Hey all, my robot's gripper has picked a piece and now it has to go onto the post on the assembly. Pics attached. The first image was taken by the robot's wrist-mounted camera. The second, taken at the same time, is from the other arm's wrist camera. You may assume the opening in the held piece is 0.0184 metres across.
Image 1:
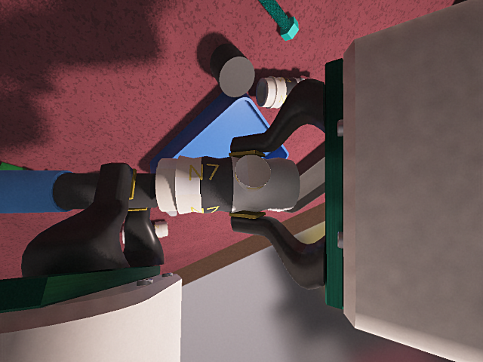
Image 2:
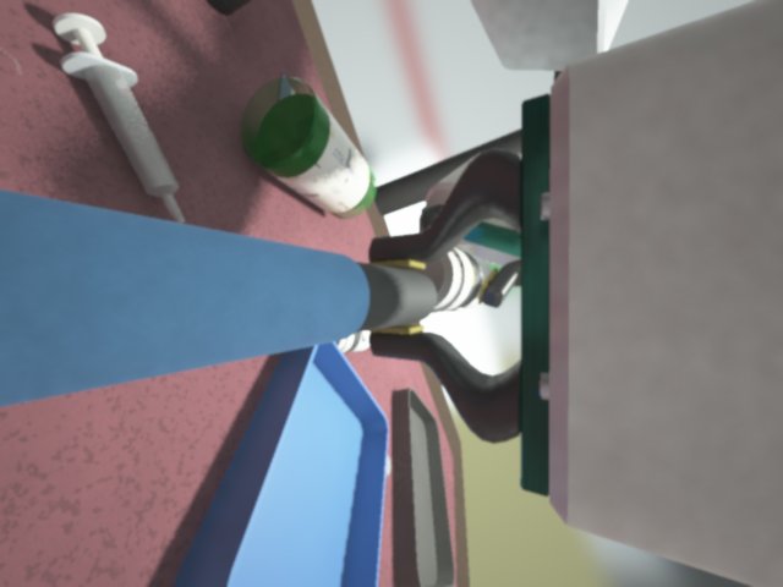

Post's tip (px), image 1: [155, 190]
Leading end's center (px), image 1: [162, 184]
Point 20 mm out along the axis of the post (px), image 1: [195, 190]
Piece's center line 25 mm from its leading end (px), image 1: [215, 184]
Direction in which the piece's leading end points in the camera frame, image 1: [-0.99, 0.00, -0.15]
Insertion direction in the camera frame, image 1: [-0.99, 0.00, -0.15]
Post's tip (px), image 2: [412, 296]
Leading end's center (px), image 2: [419, 275]
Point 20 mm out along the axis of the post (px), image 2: [435, 296]
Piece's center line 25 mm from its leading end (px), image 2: [444, 279]
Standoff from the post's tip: 5.3 mm
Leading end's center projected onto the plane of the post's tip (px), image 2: [413, 274]
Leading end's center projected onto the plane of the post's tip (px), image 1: [151, 185]
